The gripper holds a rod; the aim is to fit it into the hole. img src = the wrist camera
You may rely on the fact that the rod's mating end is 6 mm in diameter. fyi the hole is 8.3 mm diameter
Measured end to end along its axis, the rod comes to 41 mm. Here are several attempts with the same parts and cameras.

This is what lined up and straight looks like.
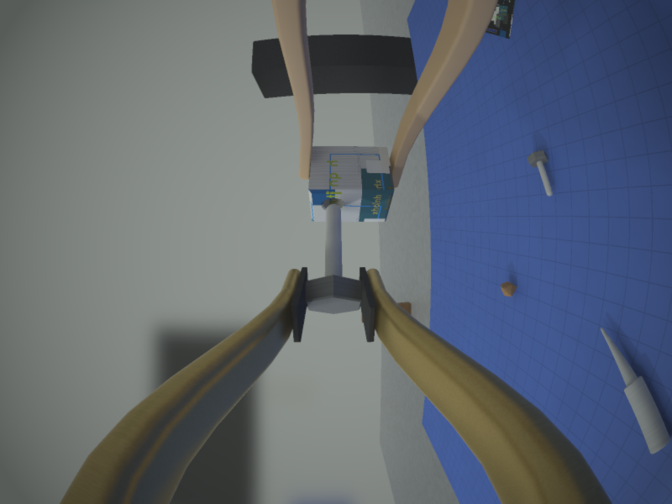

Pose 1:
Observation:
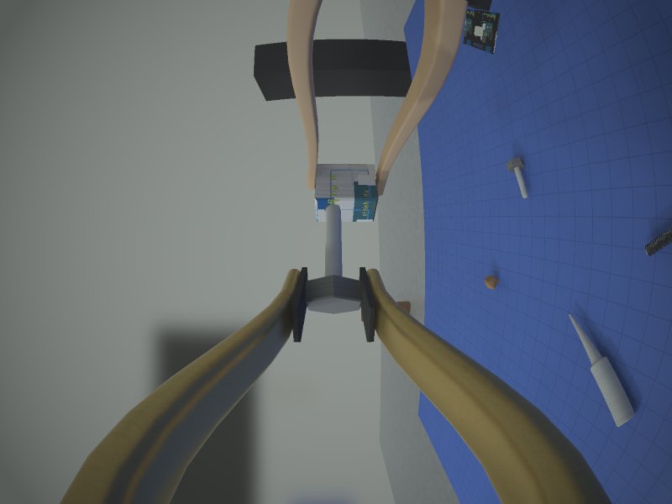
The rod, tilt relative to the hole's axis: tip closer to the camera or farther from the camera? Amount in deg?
0°
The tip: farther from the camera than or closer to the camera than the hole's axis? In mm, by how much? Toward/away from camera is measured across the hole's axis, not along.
32.0 mm closer

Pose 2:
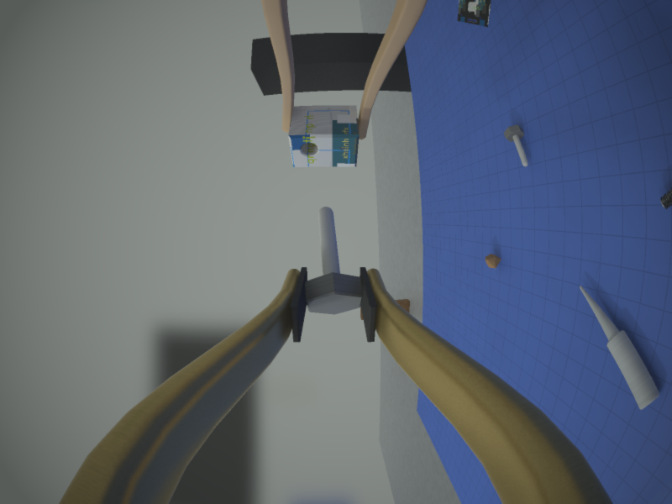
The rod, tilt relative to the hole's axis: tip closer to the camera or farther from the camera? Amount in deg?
4° farther
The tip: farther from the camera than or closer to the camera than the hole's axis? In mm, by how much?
1.1 mm closer

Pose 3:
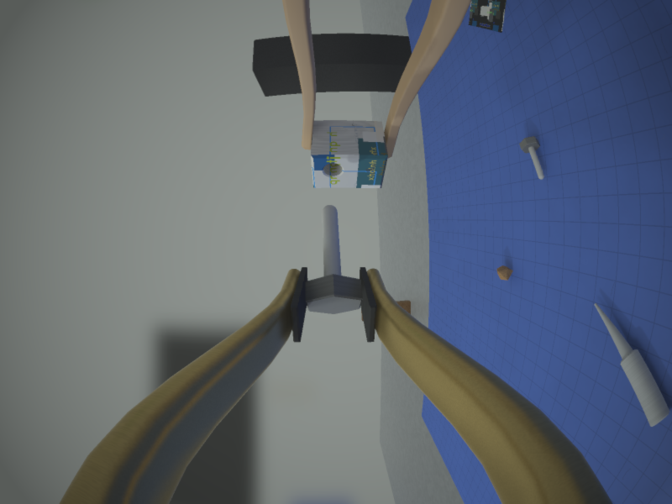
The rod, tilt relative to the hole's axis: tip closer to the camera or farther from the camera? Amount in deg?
1° farther
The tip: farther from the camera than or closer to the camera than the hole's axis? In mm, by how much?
0.0 mm

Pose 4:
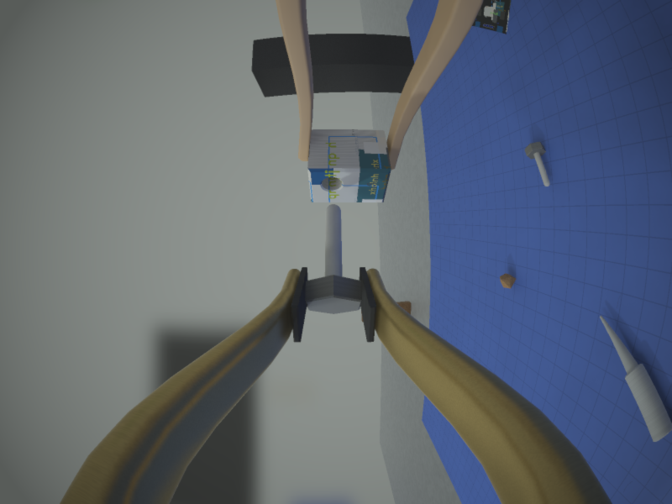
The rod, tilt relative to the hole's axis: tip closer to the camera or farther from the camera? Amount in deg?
0°
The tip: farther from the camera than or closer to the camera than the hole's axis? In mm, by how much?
2.4 mm farther

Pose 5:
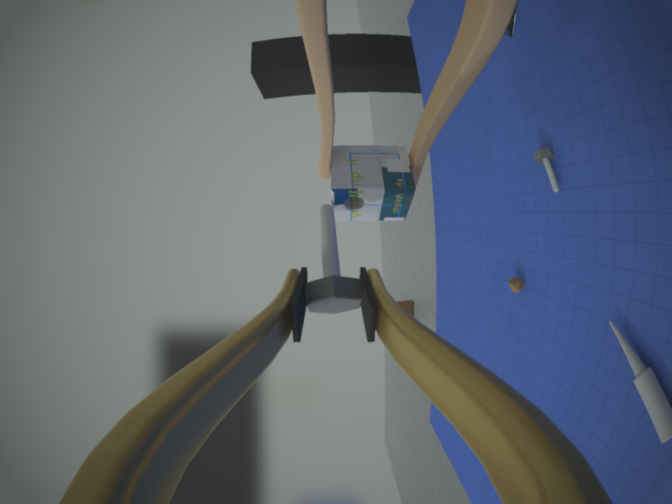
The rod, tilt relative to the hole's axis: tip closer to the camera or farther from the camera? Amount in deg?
0°

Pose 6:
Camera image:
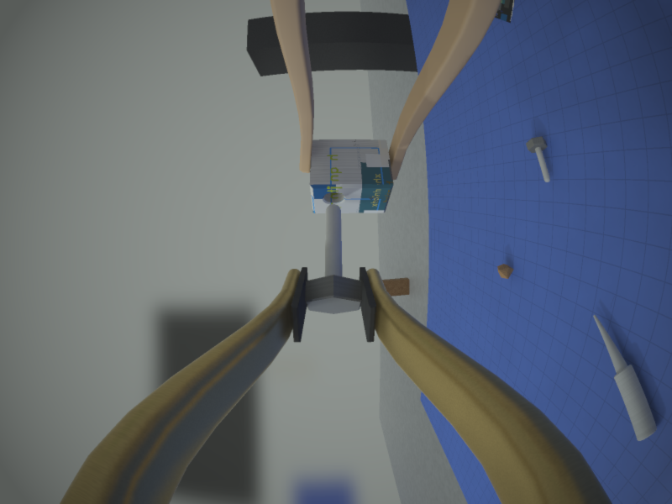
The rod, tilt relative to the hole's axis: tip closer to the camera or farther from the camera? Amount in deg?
5° farther
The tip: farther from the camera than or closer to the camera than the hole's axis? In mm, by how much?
1.4 mm closer

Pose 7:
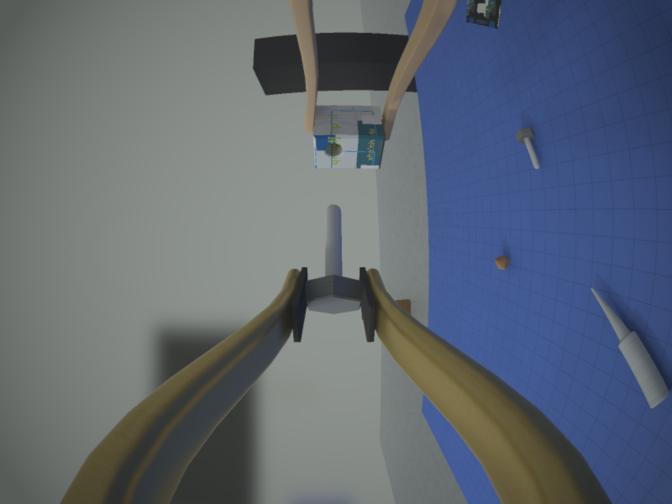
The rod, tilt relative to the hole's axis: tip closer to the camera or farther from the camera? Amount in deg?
0°
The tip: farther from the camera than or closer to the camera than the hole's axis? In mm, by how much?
0.0 mm
